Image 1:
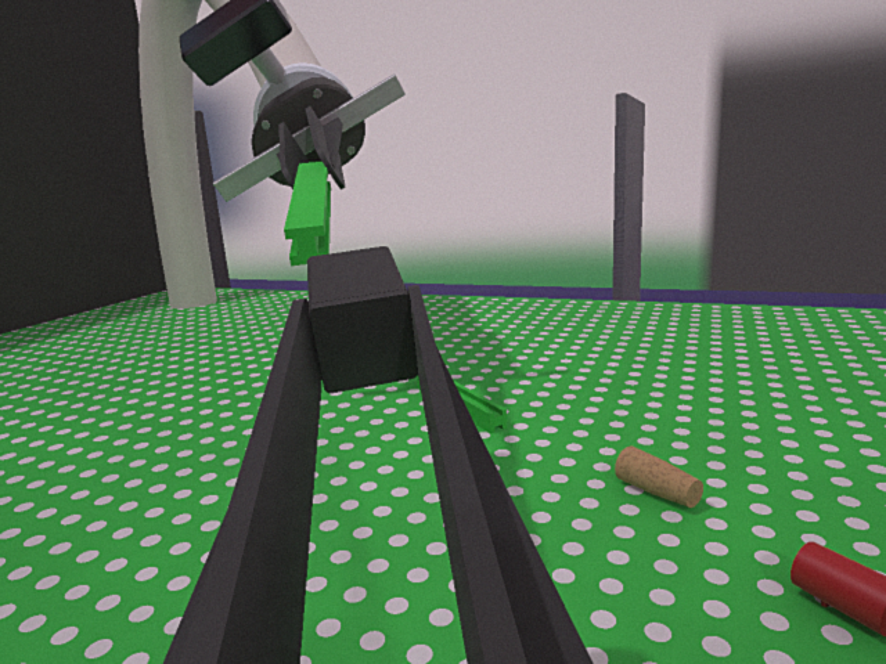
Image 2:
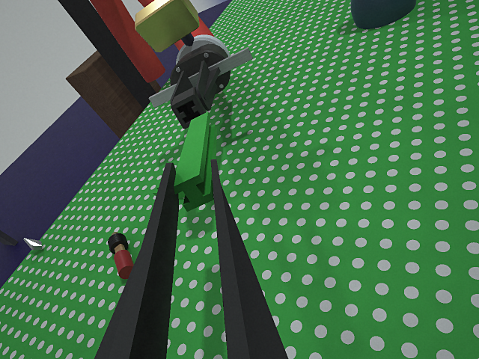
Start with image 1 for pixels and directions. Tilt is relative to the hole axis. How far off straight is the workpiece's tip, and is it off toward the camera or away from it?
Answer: 2°, away from the camera
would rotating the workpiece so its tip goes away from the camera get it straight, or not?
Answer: no
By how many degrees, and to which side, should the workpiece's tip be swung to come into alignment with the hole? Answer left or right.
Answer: 3 degrees, right
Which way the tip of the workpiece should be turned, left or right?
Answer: It should be turned to the right.
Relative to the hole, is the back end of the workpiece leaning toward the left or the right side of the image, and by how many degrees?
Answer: Toward the right side, 3 degrees
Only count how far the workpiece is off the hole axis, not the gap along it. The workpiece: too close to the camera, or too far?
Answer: Too far
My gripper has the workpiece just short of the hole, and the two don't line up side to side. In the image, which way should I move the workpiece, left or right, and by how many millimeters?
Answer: Right, 10.9 mm
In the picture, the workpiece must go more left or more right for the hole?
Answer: More right
